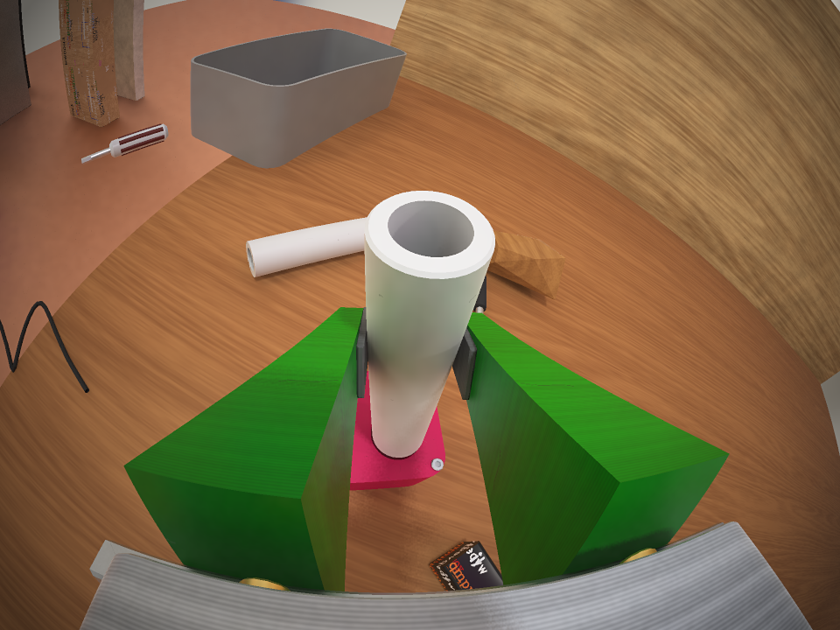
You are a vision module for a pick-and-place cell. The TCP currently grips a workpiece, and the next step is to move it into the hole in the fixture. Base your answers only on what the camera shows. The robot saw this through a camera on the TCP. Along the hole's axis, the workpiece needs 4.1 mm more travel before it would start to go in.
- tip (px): (398, 432)
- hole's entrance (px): (396, 434)
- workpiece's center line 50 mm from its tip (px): (405, 388)
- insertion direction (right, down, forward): [-0.32, 0.56, 0.76]
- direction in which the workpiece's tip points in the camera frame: [-0.10, 0.58, 0.81]
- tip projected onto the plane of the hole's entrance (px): (395, 435)
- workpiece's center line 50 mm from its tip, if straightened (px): (438, 390)

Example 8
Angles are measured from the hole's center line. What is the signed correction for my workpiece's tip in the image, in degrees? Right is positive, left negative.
-13°

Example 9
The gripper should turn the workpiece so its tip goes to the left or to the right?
So the tip goes to the left.

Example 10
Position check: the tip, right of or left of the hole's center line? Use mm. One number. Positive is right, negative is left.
-0.2
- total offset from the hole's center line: 0.3 mm
